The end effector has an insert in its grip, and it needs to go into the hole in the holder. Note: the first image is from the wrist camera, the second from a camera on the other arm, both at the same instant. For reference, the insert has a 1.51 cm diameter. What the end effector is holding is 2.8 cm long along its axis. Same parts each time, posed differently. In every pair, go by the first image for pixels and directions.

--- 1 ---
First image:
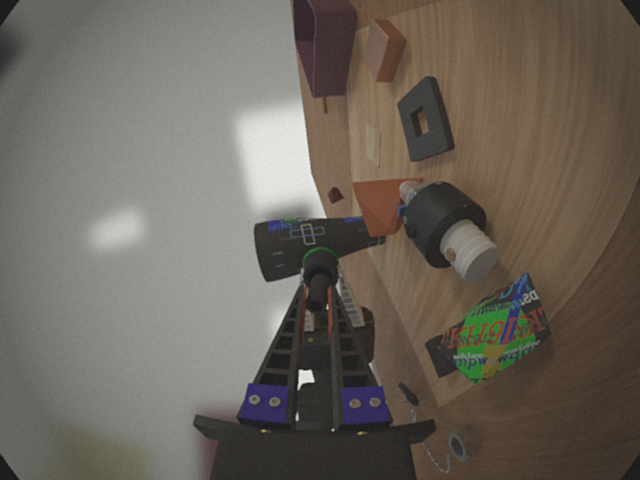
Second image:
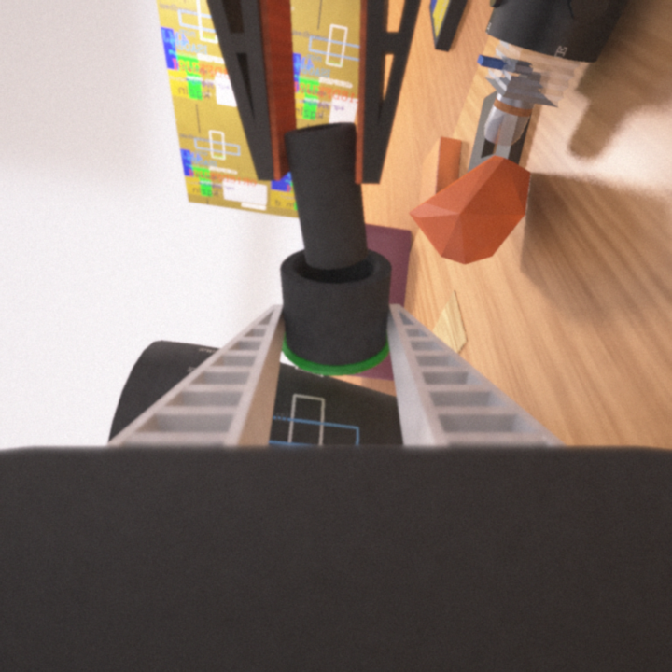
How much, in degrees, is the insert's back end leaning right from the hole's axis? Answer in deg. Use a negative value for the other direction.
-7.4

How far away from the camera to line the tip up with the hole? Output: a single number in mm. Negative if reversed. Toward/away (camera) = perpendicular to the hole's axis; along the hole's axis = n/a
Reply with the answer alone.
-1.2

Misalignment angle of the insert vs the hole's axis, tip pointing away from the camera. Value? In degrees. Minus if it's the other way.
-0.3

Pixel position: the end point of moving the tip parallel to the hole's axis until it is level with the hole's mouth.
[321, 280]

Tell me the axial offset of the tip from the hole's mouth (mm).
2.8 mm

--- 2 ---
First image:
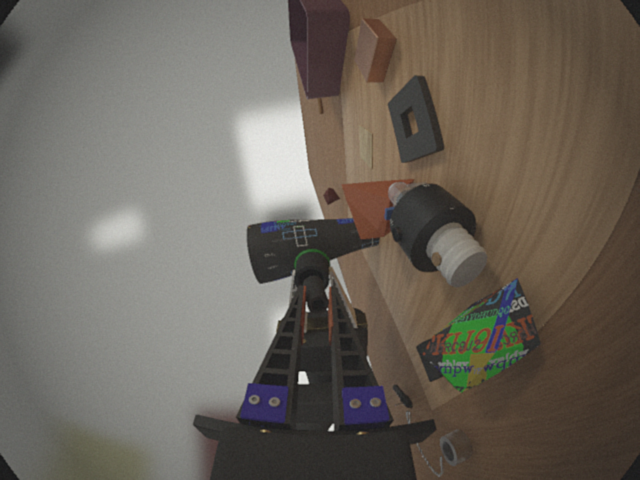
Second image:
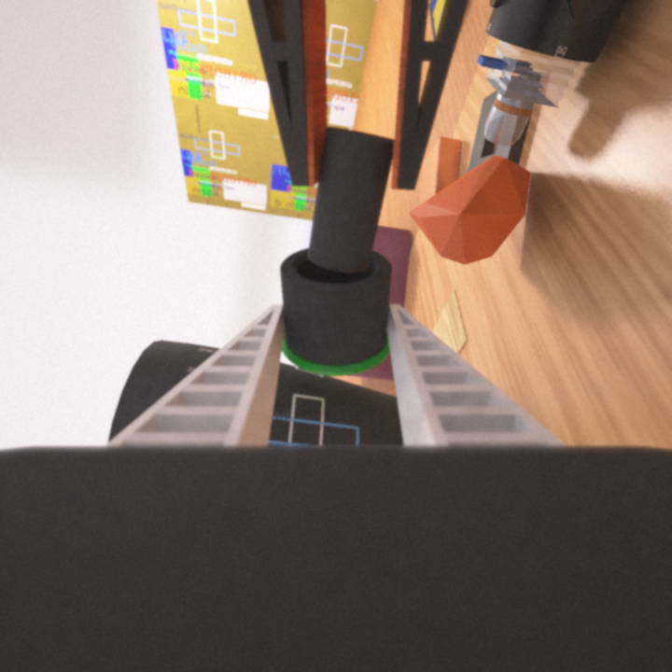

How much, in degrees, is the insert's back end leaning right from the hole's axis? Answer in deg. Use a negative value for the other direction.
9.0

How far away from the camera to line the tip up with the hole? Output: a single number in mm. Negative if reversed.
-1.9

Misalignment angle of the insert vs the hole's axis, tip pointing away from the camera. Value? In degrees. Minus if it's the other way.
6.0

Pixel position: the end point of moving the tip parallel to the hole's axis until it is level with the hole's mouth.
[312, 282]

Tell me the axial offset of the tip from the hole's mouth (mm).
1.9 mm

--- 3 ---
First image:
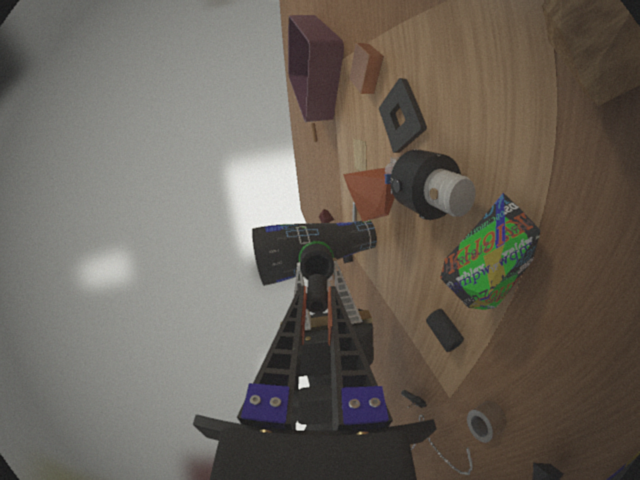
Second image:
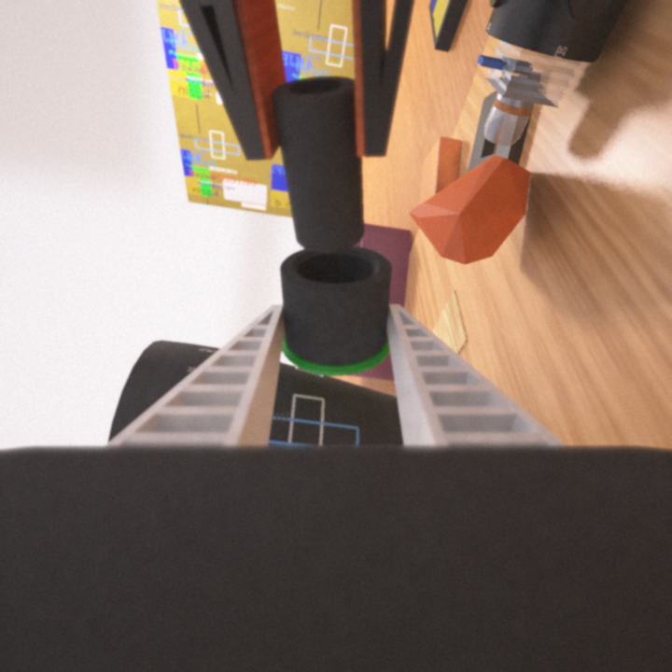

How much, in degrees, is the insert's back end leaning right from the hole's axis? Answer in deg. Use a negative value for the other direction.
-3.9

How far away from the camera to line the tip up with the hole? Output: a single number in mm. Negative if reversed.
-8.0

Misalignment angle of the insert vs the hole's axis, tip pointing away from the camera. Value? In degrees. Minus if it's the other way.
-11.1

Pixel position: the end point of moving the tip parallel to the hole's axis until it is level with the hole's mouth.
[317, 276]

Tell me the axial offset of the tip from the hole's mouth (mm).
10.7 mm

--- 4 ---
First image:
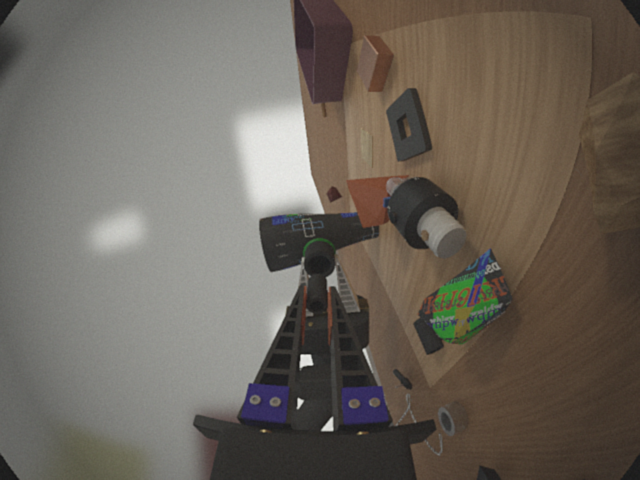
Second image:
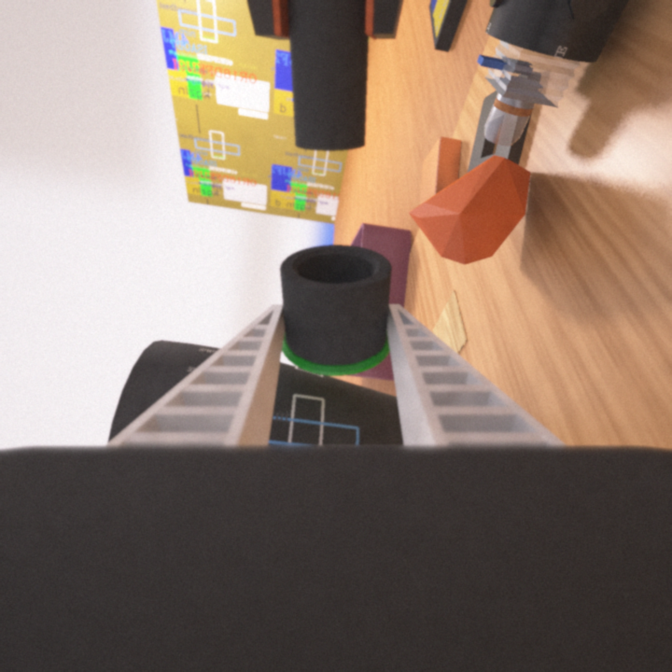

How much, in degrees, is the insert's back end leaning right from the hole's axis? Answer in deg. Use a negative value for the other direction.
0.0

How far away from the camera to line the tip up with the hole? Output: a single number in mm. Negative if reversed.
1.8

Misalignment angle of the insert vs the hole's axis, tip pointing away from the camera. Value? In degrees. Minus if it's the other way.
-0.6

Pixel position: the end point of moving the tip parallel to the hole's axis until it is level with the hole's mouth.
[317, 264]

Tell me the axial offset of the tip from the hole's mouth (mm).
27.0 mm

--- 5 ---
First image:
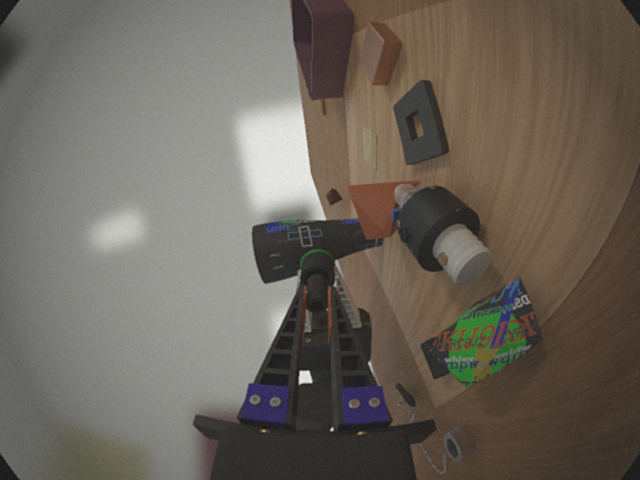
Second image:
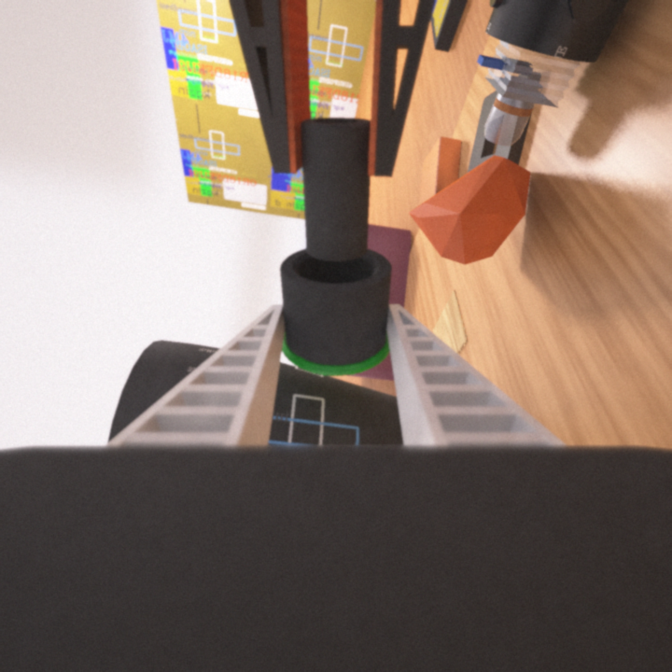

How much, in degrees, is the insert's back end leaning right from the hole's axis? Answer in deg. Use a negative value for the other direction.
0.1

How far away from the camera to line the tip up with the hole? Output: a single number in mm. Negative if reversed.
1.1

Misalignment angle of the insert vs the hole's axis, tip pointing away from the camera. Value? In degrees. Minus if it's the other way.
-0.1

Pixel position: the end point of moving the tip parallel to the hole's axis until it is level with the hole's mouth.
[317, 279]

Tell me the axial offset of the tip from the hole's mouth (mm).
3.6 mm

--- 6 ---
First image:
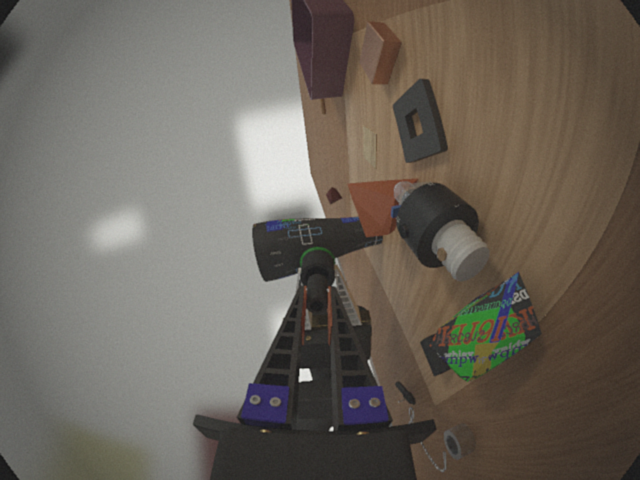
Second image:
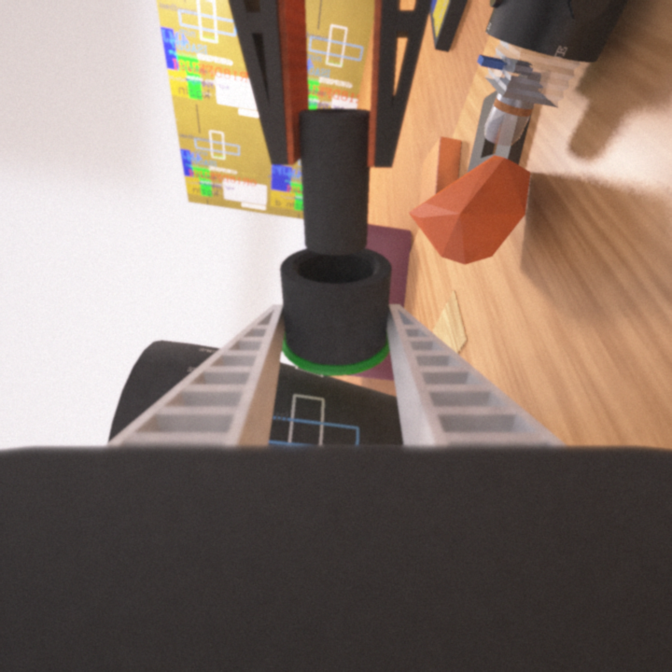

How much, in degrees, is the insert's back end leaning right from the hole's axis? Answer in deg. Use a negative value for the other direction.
0.0

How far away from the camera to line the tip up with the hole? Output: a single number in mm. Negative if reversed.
0.0

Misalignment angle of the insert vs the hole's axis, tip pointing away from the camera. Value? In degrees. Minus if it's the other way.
0.0

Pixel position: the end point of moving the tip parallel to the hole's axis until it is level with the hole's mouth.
[317, 278]

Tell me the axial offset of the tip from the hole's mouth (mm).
5.5 mm
